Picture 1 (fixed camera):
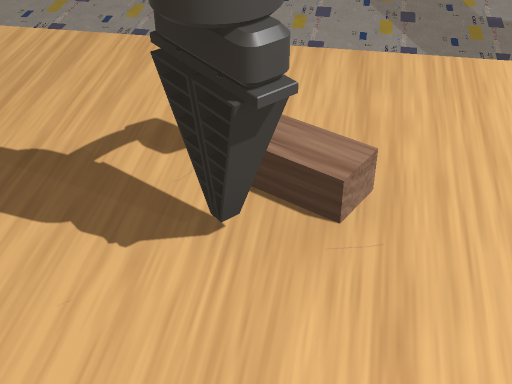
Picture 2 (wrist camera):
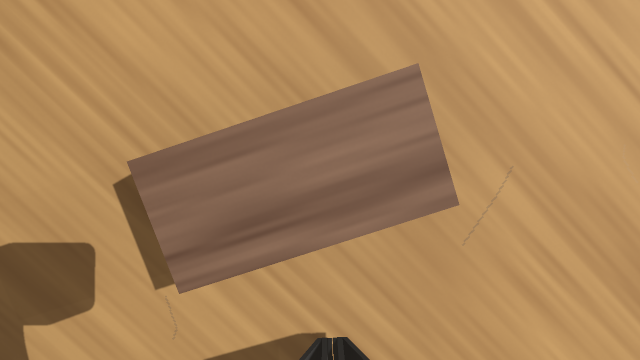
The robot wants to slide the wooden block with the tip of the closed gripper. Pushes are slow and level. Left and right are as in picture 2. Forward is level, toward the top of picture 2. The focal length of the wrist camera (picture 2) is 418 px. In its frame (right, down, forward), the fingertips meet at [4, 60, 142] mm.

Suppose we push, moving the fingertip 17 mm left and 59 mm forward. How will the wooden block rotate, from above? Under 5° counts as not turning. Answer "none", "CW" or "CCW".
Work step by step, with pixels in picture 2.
The push goes from [332, 354] to [279, 182].
In picture 2, it goes mostly up.
The center of mass is at [297, 176].
The push's line passes left of the center of mass.
Pushing up, left of the center of mass, turns it clockwise.
Answer: CW
